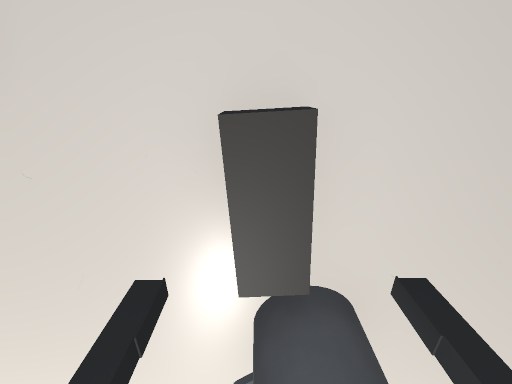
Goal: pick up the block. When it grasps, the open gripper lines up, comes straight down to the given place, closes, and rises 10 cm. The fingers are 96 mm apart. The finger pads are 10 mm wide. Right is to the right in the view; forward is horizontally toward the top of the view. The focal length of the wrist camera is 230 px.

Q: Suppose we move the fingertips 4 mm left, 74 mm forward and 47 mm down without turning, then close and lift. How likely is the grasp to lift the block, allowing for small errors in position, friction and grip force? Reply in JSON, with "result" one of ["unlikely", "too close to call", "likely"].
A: {"result": "unlikely"}
